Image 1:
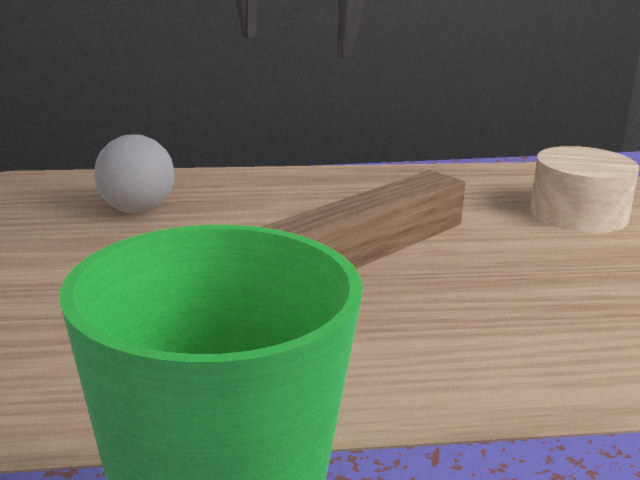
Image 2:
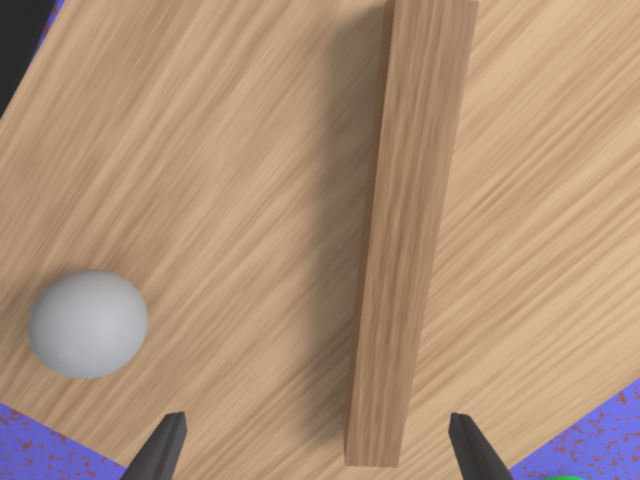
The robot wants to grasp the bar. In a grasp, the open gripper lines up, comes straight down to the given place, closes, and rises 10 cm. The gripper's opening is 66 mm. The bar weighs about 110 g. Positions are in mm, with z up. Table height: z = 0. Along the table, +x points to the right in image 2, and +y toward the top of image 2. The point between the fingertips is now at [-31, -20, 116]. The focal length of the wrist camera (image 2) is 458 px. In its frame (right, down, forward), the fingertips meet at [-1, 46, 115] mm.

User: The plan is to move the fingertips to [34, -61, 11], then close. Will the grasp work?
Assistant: No
